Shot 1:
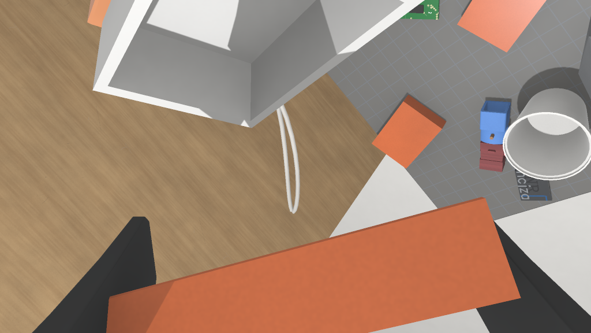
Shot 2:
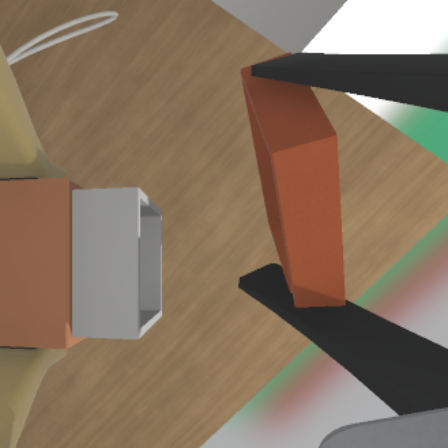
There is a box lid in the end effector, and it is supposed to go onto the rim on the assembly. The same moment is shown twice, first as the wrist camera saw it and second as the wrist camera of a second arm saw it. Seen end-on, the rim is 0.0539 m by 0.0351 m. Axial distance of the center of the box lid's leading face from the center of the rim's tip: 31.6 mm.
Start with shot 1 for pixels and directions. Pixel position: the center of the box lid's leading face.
(301, 253)
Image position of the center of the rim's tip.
(235, 50)
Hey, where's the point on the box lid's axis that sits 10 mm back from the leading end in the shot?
(315, 309)
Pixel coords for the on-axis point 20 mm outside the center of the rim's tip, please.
(232, 162)
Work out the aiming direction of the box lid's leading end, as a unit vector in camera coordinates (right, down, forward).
[-0.24, -0.94, 0.24]
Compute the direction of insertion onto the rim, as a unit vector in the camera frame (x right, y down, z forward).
[-0.02, -0.95, 0.33]
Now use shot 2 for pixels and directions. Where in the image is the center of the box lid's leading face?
(269, 196)
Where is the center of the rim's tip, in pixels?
(152, 263)
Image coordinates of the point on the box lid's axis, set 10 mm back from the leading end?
(307, 187)
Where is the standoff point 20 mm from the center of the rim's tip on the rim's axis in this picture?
(226, 263)
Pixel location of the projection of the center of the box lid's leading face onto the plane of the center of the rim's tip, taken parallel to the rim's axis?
(156, 200)
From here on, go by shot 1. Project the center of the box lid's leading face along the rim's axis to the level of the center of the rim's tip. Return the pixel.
(298, 99)
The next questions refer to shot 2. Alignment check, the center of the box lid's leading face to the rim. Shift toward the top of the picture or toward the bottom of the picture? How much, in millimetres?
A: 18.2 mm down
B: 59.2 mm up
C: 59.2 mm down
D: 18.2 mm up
A
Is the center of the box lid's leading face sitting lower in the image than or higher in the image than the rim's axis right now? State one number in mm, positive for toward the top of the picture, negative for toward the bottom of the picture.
18.2
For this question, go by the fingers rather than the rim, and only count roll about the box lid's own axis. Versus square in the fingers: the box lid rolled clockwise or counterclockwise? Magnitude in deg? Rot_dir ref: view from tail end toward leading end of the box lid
14° counterclockwise
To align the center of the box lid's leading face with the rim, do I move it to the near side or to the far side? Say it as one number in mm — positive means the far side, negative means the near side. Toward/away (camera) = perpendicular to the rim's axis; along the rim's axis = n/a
-10.4
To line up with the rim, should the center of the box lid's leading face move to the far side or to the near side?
near side
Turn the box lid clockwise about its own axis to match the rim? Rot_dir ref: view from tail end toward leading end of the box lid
no
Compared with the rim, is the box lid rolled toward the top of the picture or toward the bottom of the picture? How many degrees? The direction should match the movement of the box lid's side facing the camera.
43° up
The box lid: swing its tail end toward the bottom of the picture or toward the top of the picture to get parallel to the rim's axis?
down
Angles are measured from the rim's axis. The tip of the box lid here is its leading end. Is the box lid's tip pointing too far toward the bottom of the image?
Yes
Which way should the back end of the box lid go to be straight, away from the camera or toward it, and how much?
Away from the camera, 3 degrees.
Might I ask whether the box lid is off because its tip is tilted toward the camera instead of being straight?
No
